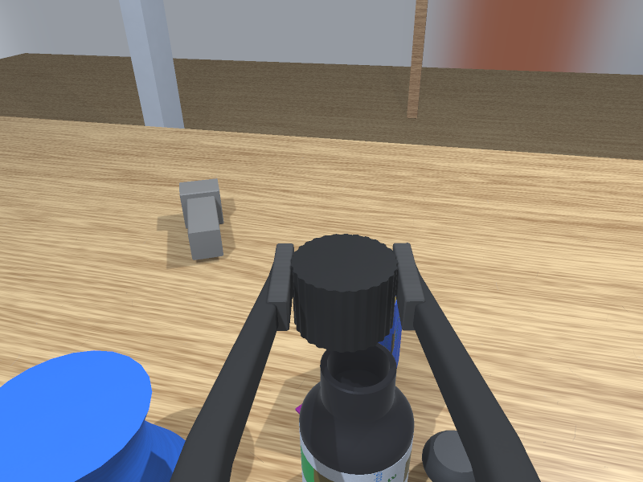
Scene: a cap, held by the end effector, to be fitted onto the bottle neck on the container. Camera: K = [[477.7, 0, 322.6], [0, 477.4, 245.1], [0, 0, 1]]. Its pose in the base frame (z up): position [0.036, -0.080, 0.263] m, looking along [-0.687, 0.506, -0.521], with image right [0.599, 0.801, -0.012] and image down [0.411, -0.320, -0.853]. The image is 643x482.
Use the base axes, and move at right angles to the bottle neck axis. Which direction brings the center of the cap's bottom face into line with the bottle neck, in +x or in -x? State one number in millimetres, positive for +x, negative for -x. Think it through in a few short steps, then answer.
Move right ≈ 6.3 mm, along [0.65, 0.76, 0.00]
Move away from the camera ≈ -0.5 mm, along [-0.76, 0.65, 0.00]
x: 6.3 × 0.65 + -0.5 × -0.76 = 4.5 mm
=> +4.5
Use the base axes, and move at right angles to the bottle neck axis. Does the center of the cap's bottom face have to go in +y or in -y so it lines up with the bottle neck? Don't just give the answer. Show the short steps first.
Move right ≈ 6.3 mm, along [0.65, 0.76, 0.00]
Move away from the camera ≈ -0.5 mm, along [-0.76, 0.65, 0.00]
y: 6.3 × 0.76 + -0.5 × 0.65 = 4.5 mm
=> +y
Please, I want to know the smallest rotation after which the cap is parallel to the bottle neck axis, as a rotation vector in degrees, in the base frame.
[0, 0, 0]
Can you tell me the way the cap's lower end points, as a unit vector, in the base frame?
[0.00, 0.00, -1.00]
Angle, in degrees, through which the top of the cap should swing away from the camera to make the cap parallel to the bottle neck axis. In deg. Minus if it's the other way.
0
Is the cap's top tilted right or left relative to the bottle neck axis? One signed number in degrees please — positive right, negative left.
0
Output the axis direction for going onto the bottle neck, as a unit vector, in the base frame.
[0.00, 0.00, -1.00]
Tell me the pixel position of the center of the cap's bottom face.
(343, 317)
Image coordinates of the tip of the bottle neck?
(358, 363)
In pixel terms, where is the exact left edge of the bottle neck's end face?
(321, 361)
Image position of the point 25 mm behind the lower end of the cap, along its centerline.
(344, 262)
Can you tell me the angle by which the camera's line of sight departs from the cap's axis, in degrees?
50 degrees
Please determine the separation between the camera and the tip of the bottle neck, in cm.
20.0 cm
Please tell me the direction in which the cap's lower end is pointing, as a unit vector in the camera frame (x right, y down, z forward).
[0.01, 0.86, 0.52]
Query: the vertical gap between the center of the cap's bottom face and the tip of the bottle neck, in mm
23.1 mm
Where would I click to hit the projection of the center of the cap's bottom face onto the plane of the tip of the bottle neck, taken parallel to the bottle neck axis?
(342, 361)
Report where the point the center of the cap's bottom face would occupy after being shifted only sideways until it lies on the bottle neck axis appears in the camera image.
(359, 319)
